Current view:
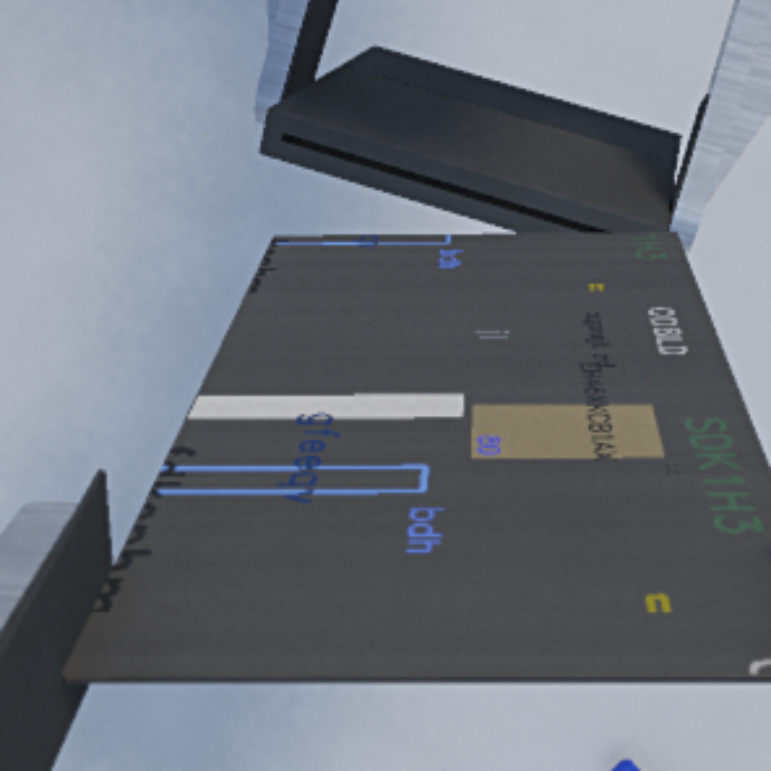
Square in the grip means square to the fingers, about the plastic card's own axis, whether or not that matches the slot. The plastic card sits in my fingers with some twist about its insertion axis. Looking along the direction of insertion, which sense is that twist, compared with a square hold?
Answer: Counterclockwise
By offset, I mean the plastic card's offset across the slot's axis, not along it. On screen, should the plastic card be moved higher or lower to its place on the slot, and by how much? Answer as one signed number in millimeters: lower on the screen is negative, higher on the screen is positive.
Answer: +2 mm
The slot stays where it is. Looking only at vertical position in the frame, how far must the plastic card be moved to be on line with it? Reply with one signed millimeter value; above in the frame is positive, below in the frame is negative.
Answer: +2 mm
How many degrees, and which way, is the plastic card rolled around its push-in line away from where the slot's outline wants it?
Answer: 15° counterclockwise.
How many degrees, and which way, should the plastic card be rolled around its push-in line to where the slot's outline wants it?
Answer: 15° clockwise.
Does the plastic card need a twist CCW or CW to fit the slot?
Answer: It needs a 15° twist CW.
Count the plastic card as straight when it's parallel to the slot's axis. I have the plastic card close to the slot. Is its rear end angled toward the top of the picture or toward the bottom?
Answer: Bottom
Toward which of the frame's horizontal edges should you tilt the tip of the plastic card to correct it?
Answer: Toward the bottom edge
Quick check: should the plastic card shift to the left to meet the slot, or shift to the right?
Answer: It should shift to the left.
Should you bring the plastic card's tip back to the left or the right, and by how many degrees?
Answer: The right, 10°
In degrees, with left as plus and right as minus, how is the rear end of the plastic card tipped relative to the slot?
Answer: -10°
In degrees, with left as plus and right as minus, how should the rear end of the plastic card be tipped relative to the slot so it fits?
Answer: +10°
